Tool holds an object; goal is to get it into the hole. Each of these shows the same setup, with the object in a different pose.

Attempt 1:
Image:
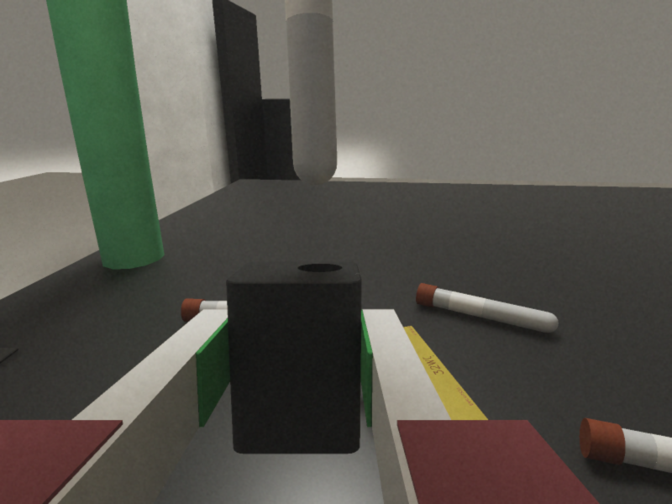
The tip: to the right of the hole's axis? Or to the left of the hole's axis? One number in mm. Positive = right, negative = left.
-1.0
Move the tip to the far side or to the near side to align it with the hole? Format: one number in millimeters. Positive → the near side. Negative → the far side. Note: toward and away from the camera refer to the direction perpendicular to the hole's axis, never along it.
1.3
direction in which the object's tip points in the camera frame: [0.03, 0.99, 0.16]

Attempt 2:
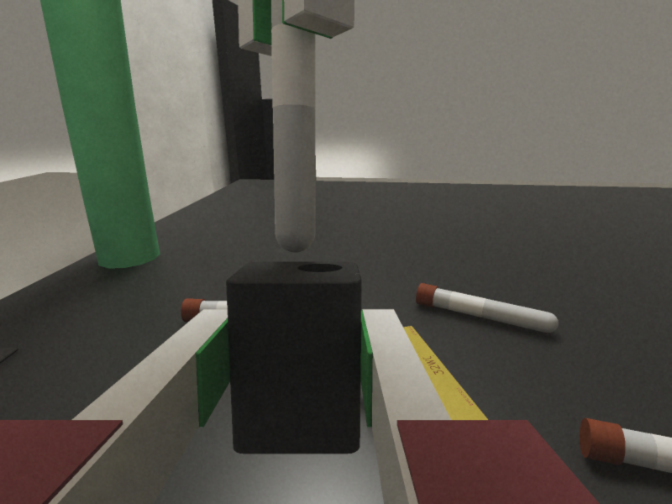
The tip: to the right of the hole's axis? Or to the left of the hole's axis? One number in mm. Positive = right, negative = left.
-7.8
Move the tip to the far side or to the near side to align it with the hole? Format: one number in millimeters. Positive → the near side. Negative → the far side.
10.5
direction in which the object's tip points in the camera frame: [-0.01, 0.99, 0.15]

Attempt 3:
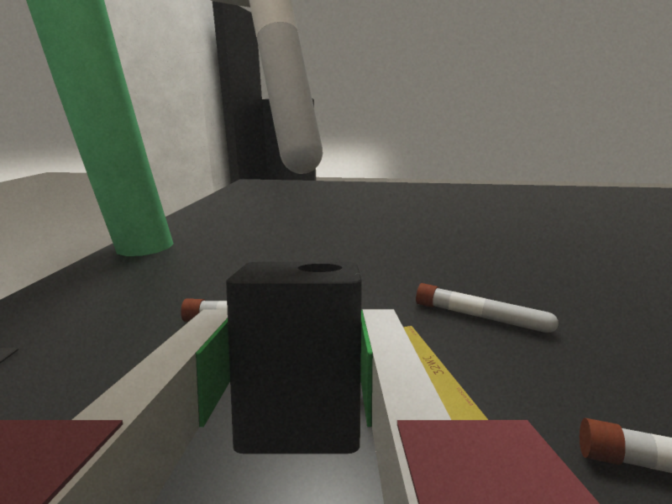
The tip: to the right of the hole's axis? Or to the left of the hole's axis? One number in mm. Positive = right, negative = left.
-4.2
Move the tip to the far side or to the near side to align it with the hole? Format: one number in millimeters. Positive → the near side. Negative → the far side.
4.2
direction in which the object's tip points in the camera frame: [0.20, 0.97, -0.11]

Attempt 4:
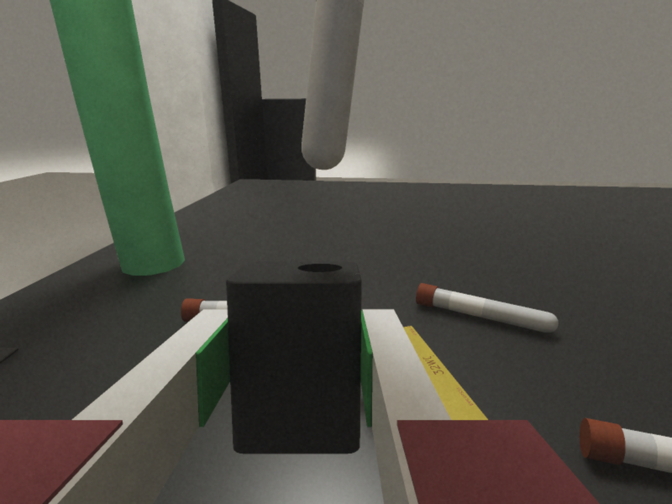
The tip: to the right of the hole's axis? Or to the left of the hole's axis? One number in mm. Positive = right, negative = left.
0.5
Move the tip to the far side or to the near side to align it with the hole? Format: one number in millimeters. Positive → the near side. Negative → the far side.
2.2
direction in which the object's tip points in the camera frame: [-0.12, 0.97, 0.22]

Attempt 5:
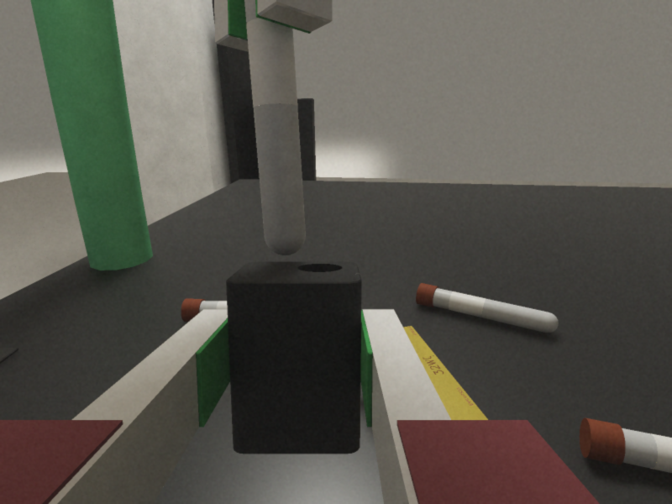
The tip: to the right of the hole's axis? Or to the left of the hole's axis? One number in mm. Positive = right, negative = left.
-10.6
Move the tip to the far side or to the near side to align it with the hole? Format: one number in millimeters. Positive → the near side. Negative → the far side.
7.6
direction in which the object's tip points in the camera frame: [0.05, 0.98, 0.19]

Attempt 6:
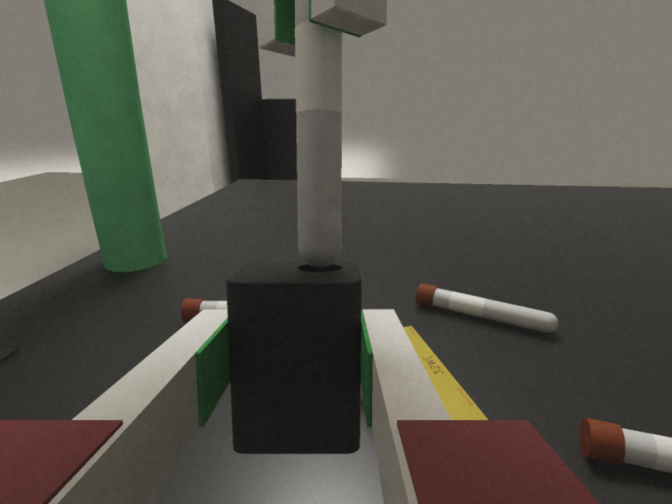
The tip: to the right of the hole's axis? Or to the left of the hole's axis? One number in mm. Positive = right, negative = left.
0.0
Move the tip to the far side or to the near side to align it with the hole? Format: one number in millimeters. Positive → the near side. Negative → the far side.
0.0
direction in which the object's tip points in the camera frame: [0.00, 0.99, 0.15]

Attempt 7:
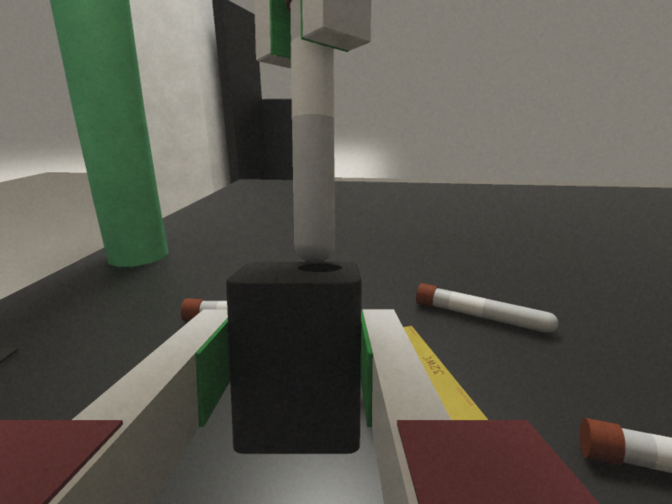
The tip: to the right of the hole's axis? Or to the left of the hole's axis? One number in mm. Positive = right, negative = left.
-1.6
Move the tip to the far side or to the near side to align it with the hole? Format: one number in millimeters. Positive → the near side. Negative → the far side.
6.9
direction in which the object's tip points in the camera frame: [0.01, 1.00, 0.08]

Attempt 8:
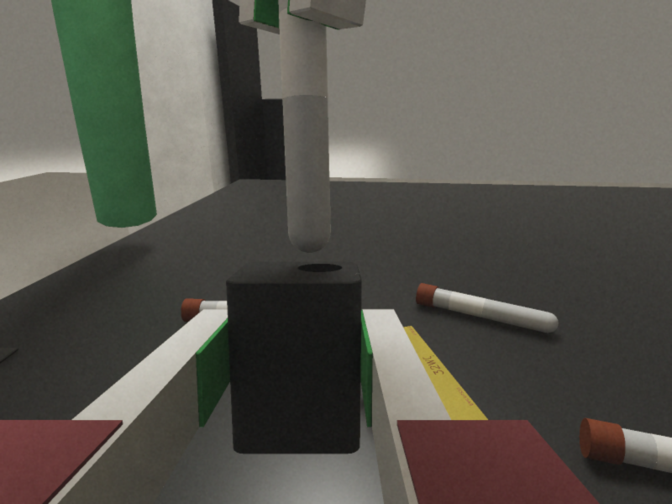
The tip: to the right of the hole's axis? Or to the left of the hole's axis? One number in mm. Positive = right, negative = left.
-3.0
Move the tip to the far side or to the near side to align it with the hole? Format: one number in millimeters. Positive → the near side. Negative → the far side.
2.7
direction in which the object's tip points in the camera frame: [0.02, 0.99, 0.17]
